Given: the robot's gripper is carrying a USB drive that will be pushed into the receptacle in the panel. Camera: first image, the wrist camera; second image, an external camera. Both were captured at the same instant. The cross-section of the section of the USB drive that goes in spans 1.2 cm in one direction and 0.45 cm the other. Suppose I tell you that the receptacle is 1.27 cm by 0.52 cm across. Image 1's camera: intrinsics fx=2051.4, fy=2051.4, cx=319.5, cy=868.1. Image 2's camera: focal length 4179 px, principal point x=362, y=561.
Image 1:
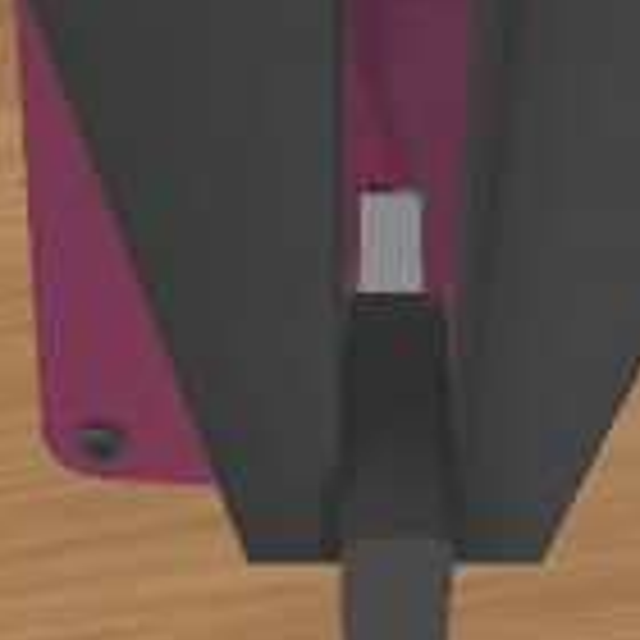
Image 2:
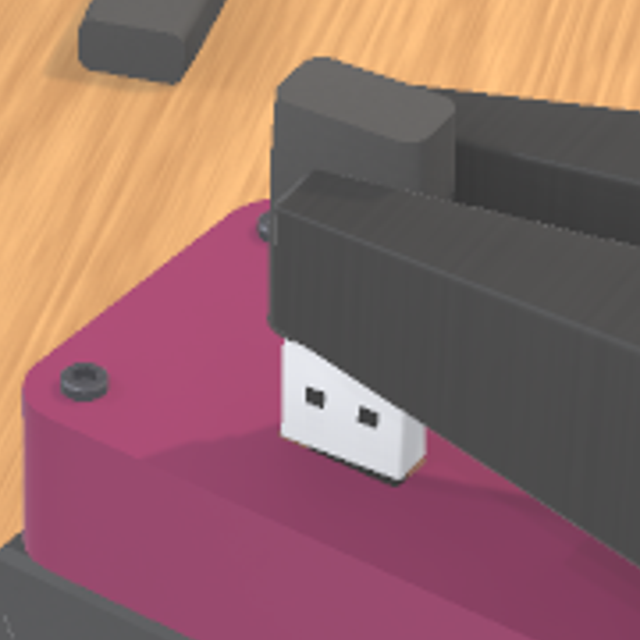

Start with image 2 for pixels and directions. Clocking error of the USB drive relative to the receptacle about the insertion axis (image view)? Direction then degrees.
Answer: CCW 4 deg
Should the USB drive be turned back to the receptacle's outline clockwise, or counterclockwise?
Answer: clockwise
